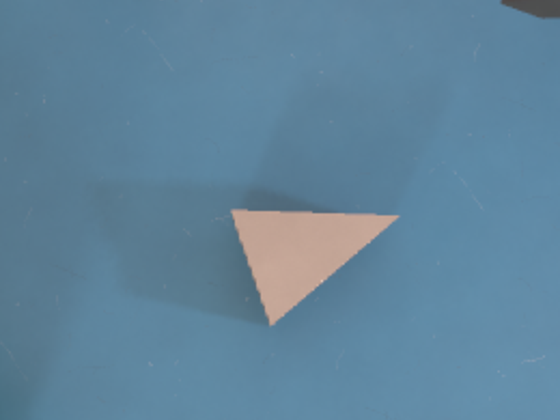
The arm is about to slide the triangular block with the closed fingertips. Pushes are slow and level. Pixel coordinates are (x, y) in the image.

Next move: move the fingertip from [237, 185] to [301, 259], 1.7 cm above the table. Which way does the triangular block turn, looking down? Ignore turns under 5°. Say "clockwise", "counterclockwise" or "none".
counterclockwise
